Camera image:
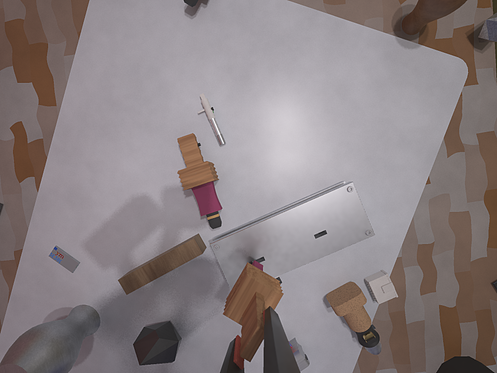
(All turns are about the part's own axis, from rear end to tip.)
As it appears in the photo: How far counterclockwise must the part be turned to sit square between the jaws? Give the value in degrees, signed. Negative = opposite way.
-17
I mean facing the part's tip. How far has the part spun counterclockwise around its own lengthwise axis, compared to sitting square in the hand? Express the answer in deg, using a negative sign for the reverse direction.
-17
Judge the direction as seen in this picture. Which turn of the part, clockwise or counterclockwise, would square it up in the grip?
clockwise
